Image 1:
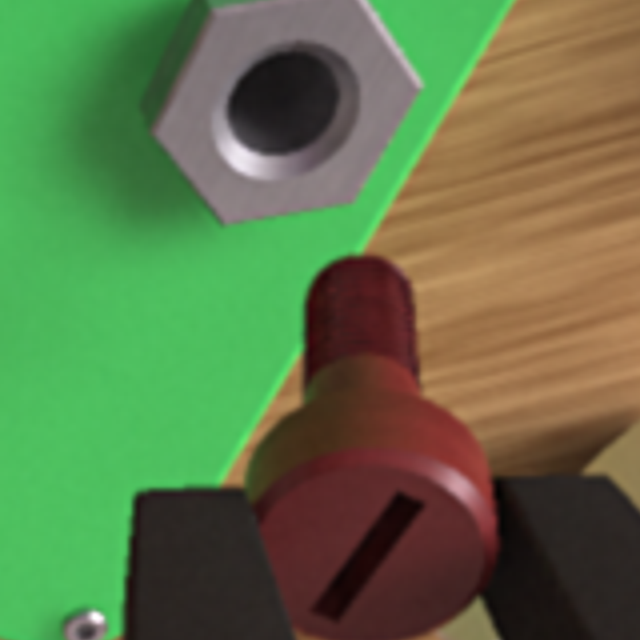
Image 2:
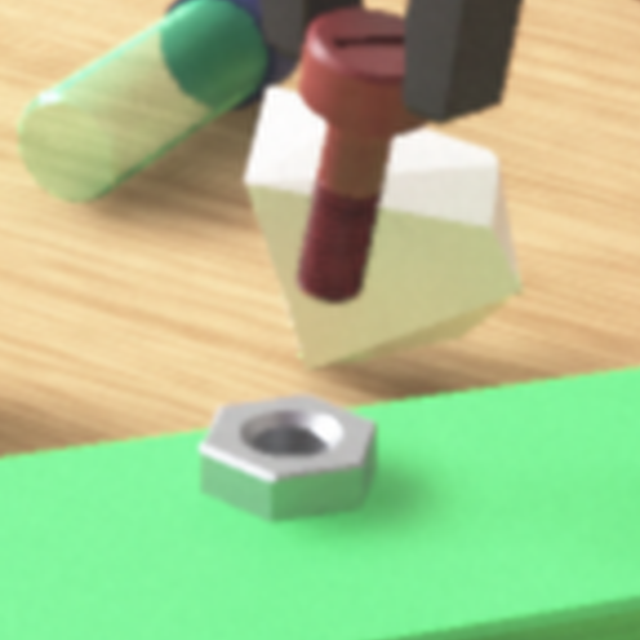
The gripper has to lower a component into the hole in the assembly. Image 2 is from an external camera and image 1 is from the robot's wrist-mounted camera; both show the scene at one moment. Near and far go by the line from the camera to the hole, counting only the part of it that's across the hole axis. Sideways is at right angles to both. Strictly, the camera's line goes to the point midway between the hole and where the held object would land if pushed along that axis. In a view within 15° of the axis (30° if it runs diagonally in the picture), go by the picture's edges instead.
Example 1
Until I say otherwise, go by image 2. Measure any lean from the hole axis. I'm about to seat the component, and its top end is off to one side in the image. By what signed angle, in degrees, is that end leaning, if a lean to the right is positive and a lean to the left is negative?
7.8°

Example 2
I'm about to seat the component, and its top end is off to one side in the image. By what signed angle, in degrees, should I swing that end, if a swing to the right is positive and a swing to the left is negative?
-7.8°

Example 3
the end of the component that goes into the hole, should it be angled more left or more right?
right

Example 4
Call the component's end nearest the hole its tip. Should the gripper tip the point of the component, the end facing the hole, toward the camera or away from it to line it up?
Toward the camera

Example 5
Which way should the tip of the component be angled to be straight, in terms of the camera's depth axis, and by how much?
Toward the camera, 10.2°

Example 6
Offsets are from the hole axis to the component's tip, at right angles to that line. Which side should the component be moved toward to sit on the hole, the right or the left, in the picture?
left

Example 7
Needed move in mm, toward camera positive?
8 mm

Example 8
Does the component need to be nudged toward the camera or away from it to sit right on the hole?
Toward it

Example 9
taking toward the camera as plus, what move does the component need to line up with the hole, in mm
+8 mm
